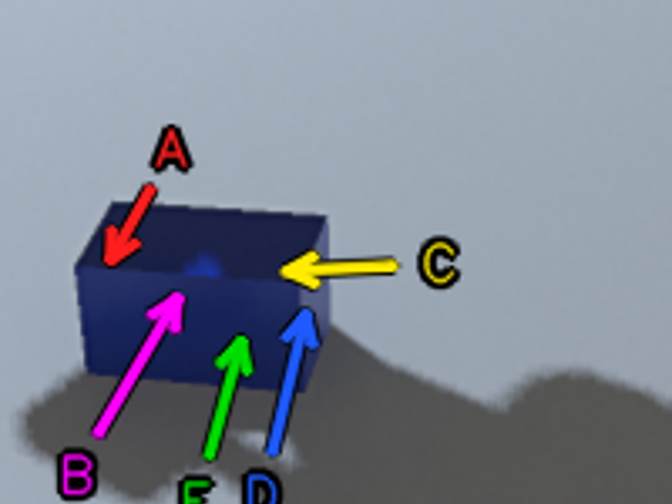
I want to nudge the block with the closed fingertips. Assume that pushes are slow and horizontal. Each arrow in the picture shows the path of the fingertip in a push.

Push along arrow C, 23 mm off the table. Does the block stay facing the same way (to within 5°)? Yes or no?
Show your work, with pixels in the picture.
The push goes from (392, 265) to (287, 271).
In the picture, it goes mostly left.
The center of mass is at (206, 295). Projected to the push's height, it's at (204, 273).
The push's line passes through the center of mass.
Pushing left, through the center of mass, slides it with almost no turn.
Answer: Yes
